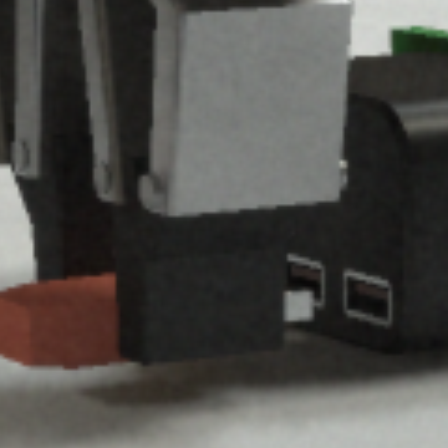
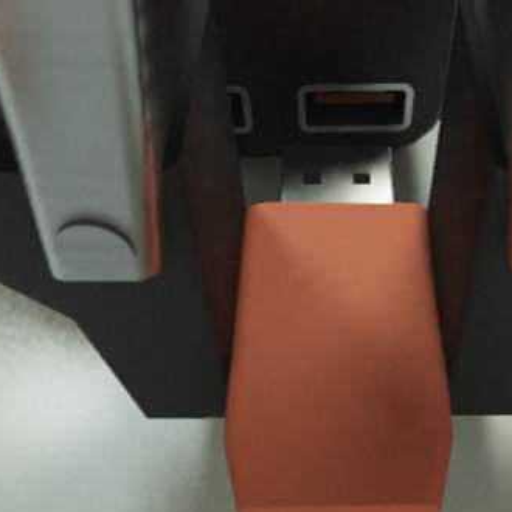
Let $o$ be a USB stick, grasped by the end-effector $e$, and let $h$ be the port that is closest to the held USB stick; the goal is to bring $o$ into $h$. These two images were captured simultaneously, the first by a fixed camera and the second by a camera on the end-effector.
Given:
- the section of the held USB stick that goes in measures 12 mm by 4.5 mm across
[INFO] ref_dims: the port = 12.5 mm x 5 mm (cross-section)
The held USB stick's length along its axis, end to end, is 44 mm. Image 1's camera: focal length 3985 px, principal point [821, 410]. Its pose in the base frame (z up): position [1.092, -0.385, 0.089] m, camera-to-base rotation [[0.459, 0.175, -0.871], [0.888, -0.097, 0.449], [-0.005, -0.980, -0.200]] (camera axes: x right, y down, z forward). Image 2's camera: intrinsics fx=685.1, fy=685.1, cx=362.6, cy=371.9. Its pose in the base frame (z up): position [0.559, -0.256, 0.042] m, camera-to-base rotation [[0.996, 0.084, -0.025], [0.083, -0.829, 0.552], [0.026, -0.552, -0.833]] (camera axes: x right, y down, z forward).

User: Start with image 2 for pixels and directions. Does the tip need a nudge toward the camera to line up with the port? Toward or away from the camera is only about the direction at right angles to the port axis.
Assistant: no

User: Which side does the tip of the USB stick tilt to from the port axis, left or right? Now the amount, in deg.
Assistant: right, 2 degrees

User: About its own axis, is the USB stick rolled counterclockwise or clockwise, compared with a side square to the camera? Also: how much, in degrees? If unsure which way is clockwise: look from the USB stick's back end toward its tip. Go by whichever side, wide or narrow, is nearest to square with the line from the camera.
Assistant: 0 degrees
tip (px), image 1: [294, 298]
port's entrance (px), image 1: [367, 298]
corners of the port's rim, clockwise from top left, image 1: [346, 275], [388, 286], [389, 321], [347, 309]
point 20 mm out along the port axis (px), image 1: [244, 312]
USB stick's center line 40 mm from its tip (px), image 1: [35, 327]
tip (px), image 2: [336, 160]
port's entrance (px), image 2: [355, 108]
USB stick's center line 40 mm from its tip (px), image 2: [339, 480]
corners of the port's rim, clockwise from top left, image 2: [304, 91], [406, 89], [403, 124], [305, 126]
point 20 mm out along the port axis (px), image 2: [365, 223]
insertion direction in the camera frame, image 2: [-0.06, -0.83, 0.55]
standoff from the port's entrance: 10.5 mm
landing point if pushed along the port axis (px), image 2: [333, 104]
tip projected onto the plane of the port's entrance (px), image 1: [358, 290]
